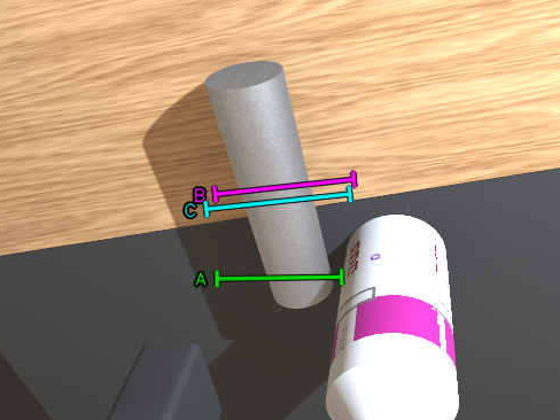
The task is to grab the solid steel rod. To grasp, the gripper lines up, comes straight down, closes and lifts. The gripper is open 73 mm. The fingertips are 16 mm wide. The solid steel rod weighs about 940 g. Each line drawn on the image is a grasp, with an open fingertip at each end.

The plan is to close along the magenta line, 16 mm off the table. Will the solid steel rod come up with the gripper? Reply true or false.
true
